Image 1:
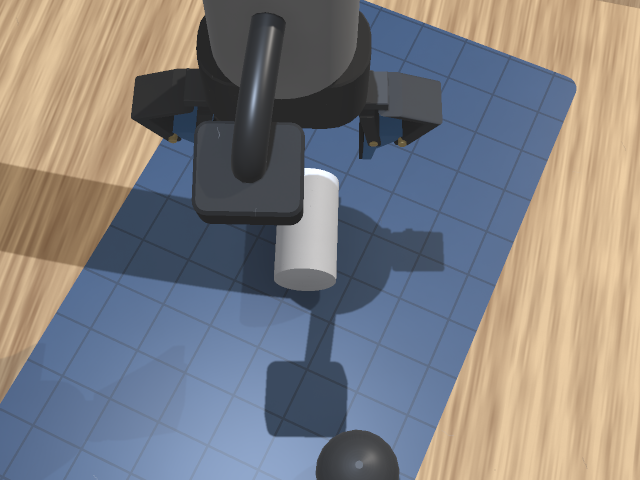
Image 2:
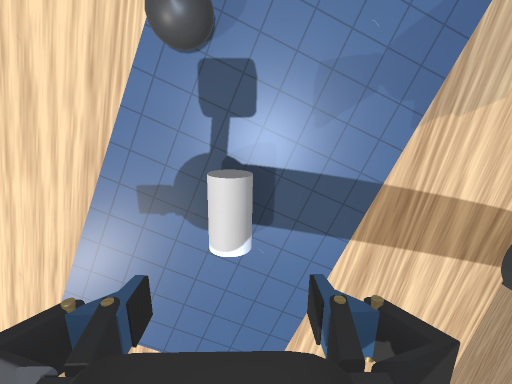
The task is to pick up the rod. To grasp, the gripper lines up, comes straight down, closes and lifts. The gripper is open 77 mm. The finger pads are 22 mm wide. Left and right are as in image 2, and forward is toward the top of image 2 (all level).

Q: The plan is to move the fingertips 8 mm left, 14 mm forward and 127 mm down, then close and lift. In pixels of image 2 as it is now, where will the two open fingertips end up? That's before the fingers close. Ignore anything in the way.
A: (191, 195) and (271, 195)

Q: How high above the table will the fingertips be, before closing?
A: 9 mm

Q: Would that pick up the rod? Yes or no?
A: Yes
